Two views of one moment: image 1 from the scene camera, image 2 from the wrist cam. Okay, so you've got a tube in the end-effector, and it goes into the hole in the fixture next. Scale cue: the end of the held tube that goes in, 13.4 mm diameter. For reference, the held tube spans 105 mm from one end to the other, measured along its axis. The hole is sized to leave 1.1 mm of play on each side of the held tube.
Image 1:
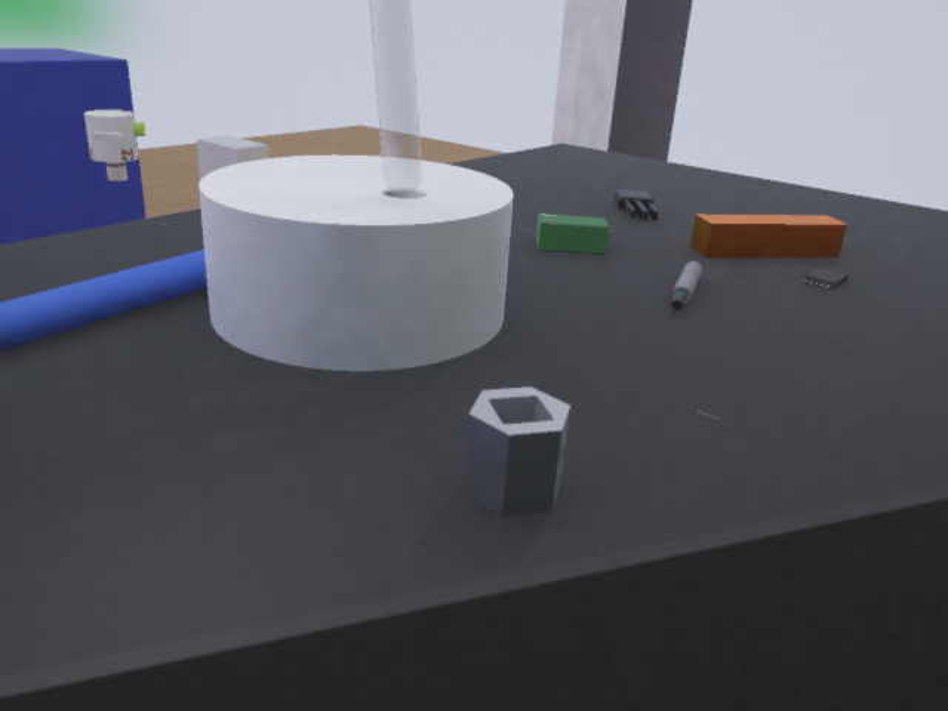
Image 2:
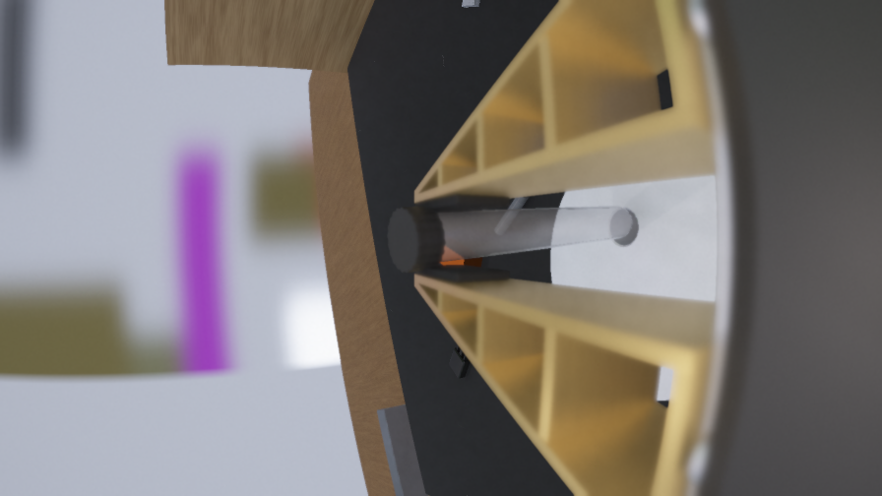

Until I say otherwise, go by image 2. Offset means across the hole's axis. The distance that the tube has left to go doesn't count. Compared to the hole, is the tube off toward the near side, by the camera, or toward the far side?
Toward the near side, 1.3 mm.
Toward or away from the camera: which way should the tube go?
Away from the camera
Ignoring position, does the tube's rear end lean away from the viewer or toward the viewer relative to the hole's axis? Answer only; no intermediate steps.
toward
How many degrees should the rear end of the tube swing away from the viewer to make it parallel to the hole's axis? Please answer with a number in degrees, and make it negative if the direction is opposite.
4.9
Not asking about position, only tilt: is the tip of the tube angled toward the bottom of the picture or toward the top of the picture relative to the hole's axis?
up
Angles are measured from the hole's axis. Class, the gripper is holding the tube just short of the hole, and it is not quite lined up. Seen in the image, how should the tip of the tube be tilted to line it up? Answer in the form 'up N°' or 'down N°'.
down 2.2°
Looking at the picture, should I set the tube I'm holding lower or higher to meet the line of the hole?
lower
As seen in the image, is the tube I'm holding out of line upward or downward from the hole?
upward
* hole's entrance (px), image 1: [404, 192]
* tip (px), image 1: [404, 193]
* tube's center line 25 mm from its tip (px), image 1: [398, 120]
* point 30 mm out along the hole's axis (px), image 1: [406, 105]
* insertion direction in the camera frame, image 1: [-0.06, 0.91, 0.41]
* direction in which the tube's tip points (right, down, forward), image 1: [0.03, 0.91, 0.42]
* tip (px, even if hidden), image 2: [624, 221]
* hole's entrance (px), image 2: [622, 227]
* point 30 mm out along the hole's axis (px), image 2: [576, 228]
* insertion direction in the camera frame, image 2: [0.89, -0.03, 0.46]
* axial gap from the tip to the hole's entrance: 0.3 mm
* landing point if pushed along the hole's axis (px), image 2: [624, 221]
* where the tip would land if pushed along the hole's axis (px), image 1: [404, 194]
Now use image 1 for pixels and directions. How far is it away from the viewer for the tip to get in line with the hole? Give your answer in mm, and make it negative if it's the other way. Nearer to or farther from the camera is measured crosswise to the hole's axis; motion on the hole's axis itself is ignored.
2.6
